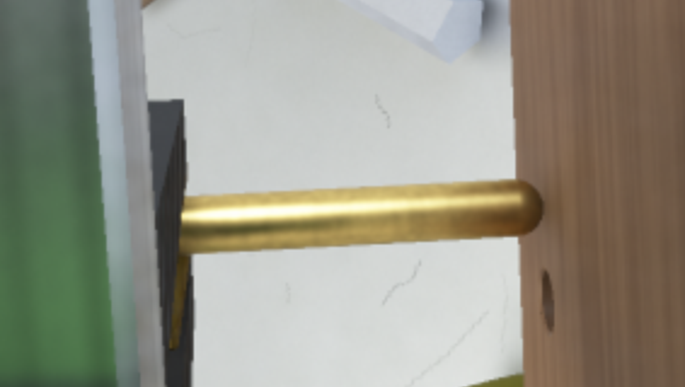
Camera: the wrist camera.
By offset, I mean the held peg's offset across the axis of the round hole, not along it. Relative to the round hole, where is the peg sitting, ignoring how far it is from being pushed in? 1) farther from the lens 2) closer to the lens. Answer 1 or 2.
2

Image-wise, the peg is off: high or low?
High

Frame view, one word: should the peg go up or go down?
down
